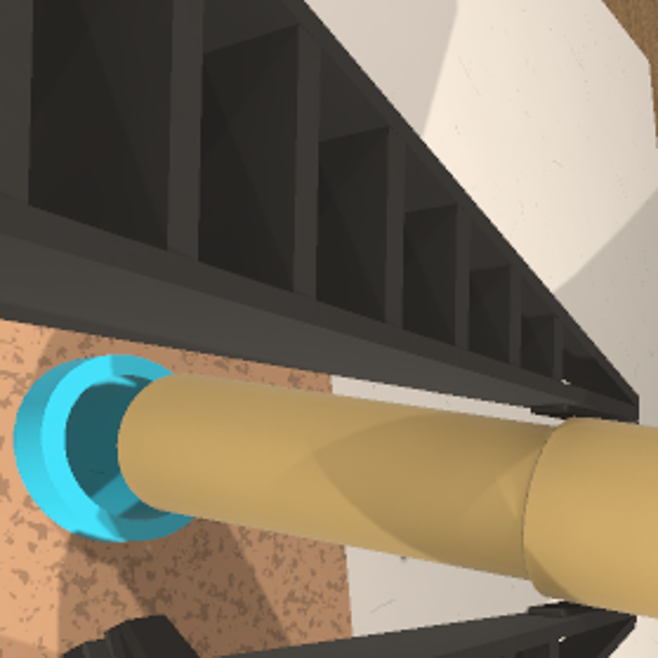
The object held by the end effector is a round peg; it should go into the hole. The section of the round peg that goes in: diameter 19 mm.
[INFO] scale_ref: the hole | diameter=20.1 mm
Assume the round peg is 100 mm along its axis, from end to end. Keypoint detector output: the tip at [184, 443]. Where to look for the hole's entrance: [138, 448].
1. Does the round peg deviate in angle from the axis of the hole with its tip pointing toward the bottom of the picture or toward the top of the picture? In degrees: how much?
Up, 12°
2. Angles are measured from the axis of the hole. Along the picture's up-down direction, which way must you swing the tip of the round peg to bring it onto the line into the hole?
Downward
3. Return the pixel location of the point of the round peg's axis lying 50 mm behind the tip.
[519, 499]
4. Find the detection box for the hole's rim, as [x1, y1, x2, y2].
[64, 374, 201, 520]
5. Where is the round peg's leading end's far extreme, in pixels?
[241, 438]
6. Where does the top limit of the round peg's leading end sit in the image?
[183, 373]
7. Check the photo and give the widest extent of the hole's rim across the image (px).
150 px
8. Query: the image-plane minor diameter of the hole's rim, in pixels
131 px
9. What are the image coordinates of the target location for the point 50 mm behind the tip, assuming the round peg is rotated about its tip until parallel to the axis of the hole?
[521, 410]
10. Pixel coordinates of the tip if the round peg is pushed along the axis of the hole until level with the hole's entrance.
[138, 447]
